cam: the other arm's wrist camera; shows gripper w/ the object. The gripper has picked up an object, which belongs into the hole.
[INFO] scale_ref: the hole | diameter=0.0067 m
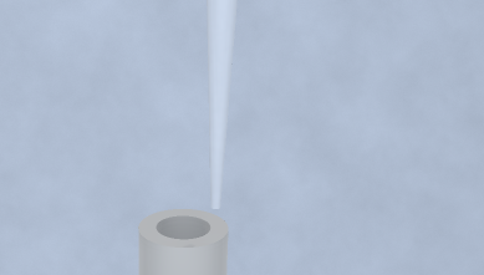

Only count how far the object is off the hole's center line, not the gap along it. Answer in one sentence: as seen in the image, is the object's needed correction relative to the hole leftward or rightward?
Its needed correction is leftward.
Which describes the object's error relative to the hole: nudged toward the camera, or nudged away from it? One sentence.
It's nudged toward the camera.
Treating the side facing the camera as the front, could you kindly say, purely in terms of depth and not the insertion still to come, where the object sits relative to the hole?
In front of it
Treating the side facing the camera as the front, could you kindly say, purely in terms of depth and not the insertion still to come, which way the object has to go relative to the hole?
Toward the back
